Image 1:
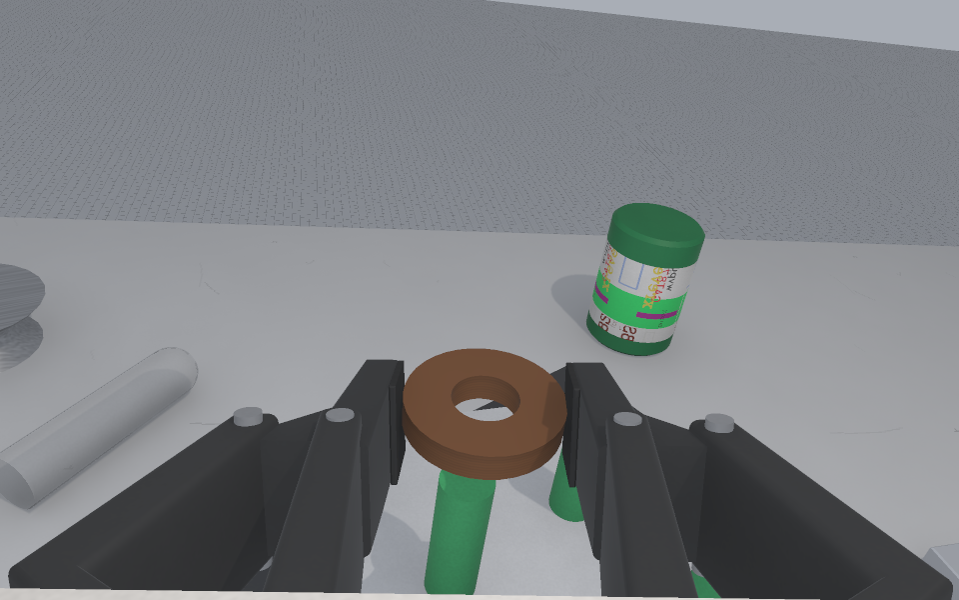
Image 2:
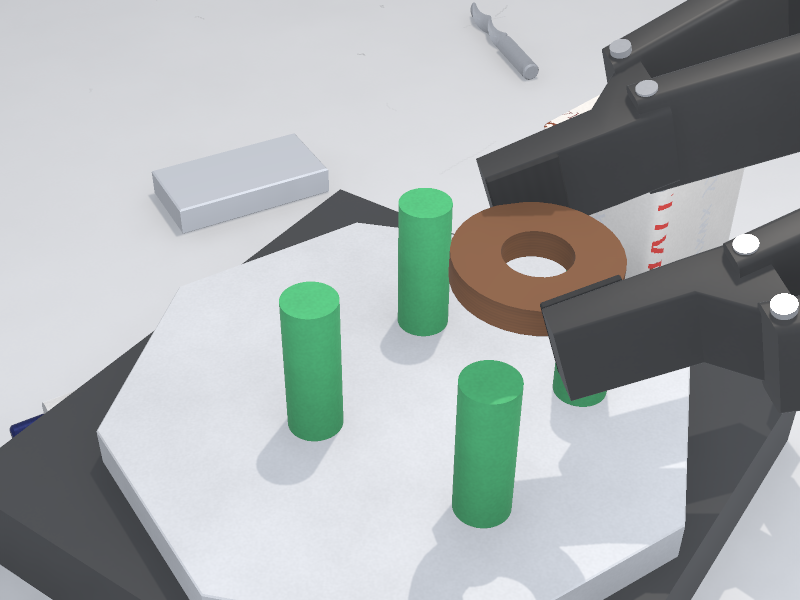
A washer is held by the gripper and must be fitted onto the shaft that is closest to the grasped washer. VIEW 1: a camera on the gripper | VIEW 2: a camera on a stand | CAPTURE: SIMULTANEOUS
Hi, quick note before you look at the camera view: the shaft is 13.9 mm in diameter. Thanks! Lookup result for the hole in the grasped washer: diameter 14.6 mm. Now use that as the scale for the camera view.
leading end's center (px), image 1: (482, 420)
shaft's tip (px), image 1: (467, 479)
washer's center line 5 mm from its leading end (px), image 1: (485, 402)
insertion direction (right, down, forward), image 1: [-0.14, 0.84, 0.52]
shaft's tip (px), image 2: (490, 381)
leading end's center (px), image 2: (534, 279)
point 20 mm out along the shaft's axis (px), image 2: (496, 308)
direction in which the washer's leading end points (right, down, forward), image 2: [-0.02, 0.75, 0.66]
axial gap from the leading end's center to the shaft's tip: 25.7 mm
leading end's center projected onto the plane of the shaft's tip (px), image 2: (525, 375)
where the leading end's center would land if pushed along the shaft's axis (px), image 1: (468, 504)
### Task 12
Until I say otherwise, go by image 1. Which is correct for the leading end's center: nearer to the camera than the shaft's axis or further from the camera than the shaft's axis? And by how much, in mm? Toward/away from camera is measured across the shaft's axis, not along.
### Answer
nearer, 7.7 mm
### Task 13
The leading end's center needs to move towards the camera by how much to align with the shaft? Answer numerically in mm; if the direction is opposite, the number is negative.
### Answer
-7.7
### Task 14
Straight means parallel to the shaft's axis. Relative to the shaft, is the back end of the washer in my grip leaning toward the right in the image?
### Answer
No
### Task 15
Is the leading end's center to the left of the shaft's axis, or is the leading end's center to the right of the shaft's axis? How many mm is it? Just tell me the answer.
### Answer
right, 1.1 mm
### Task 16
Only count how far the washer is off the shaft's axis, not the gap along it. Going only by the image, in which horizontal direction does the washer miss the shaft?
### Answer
Rightward
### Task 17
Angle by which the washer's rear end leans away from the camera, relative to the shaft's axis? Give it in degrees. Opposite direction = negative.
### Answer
-1
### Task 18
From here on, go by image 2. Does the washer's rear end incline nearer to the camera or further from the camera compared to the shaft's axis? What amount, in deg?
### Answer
nearer, 2°
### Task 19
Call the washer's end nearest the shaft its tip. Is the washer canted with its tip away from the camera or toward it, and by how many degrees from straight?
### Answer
Tip away from the camera, 2°
